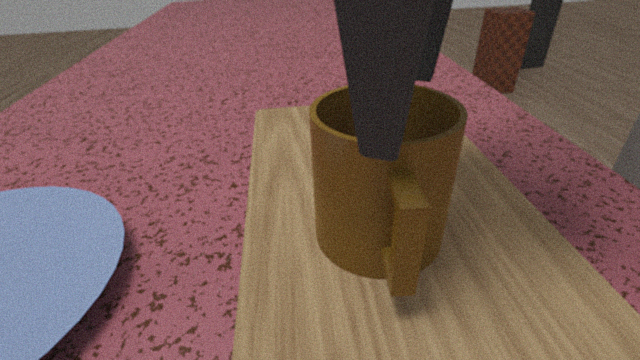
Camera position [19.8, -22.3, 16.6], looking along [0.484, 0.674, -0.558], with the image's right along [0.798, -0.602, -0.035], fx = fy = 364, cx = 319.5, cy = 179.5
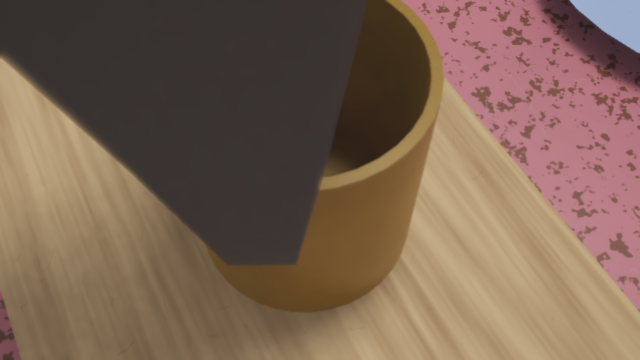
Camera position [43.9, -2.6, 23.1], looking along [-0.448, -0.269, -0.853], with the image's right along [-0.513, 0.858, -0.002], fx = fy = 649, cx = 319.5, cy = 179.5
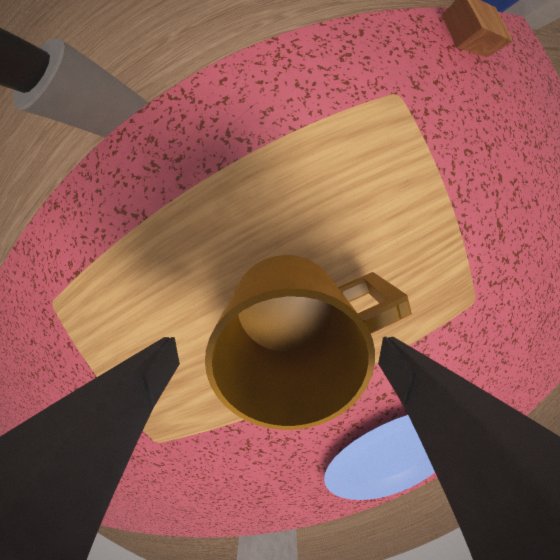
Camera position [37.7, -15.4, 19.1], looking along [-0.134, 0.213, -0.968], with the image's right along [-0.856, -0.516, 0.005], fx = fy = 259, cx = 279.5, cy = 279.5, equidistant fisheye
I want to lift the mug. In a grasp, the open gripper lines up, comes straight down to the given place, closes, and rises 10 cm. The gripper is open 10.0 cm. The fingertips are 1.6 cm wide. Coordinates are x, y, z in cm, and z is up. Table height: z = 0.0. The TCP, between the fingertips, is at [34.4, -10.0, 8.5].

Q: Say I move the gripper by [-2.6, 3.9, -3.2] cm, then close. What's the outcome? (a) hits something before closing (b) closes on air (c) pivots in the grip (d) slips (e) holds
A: d

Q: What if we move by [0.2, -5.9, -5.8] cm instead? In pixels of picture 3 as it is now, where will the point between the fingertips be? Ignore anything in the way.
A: [324, 232]

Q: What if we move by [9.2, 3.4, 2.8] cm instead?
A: [65, 333]

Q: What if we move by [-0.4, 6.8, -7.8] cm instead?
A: [240, 367]

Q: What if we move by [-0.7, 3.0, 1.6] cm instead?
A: [259, 421]
